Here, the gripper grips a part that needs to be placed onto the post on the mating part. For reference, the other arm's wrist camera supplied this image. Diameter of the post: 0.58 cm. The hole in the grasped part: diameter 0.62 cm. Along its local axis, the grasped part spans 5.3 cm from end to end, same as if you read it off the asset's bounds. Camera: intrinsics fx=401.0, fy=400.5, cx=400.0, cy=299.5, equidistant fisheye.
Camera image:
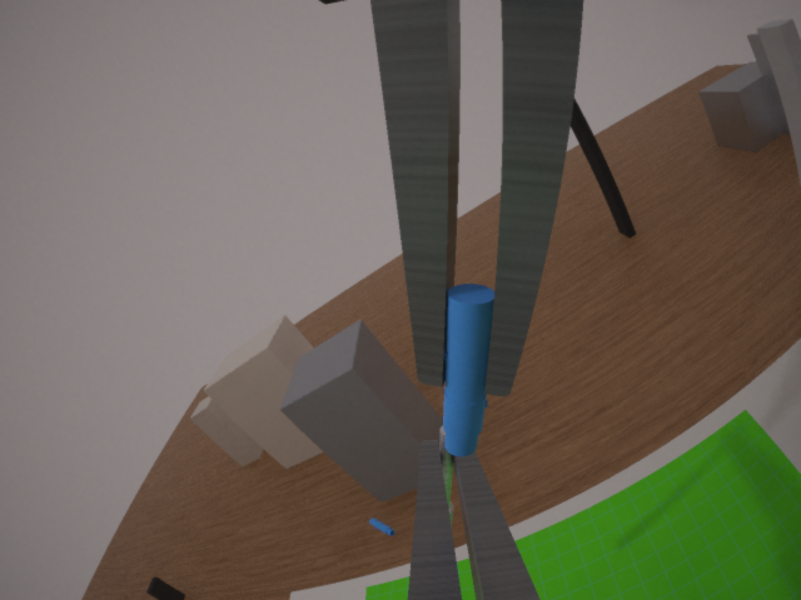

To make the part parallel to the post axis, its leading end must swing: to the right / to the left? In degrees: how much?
0°

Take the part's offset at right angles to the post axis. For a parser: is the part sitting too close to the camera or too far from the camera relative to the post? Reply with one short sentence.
It is too close to the camera.

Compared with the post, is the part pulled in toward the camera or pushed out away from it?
Pulled in

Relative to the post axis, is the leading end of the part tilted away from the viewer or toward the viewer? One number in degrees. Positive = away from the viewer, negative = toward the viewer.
-1
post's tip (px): (447, 429)
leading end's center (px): (460, 445)
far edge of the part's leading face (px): (461, 434)
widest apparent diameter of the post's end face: 16 px
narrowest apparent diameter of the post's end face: 11 px
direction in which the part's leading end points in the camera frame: [0.03, 0.90, 0.44]
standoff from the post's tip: 11 mm
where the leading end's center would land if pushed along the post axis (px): (459, 466)
